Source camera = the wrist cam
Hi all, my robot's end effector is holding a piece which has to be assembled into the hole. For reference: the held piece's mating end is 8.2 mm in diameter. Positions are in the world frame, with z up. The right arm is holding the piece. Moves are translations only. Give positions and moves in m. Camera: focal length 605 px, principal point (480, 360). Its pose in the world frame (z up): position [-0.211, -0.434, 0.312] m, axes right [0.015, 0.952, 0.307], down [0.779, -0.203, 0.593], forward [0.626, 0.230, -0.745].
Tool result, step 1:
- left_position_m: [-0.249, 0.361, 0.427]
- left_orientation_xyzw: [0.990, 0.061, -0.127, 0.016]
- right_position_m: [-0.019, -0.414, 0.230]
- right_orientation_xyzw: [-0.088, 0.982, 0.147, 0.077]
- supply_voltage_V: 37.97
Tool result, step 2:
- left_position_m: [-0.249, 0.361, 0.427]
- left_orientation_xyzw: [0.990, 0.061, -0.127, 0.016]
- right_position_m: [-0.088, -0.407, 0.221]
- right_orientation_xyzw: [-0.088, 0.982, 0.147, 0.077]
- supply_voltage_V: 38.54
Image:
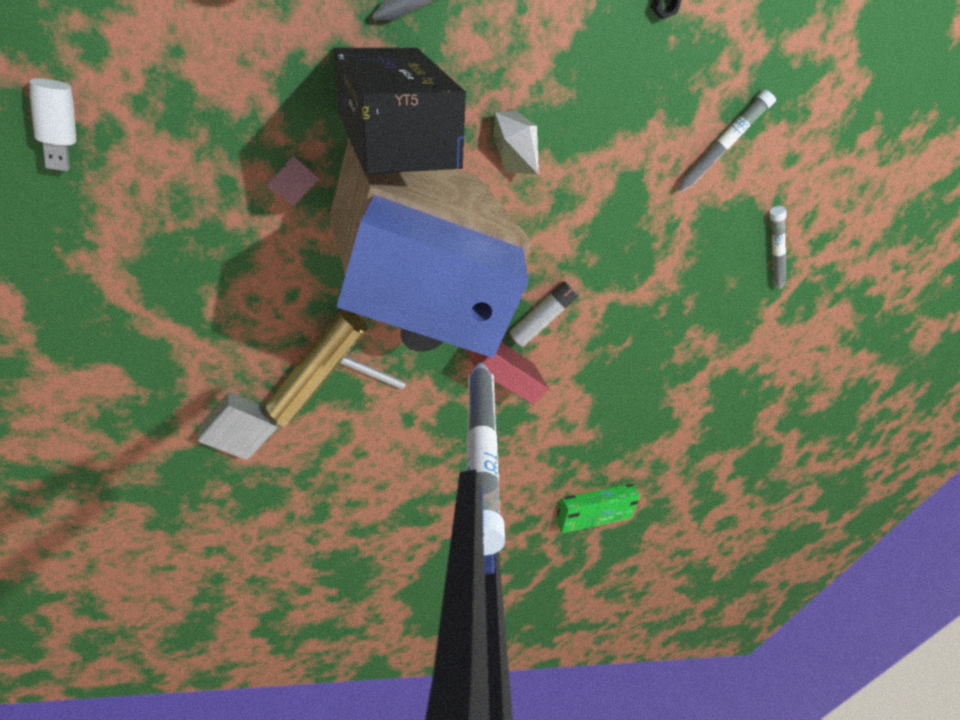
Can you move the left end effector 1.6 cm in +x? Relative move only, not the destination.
[0.016, 0.000, 0.000]
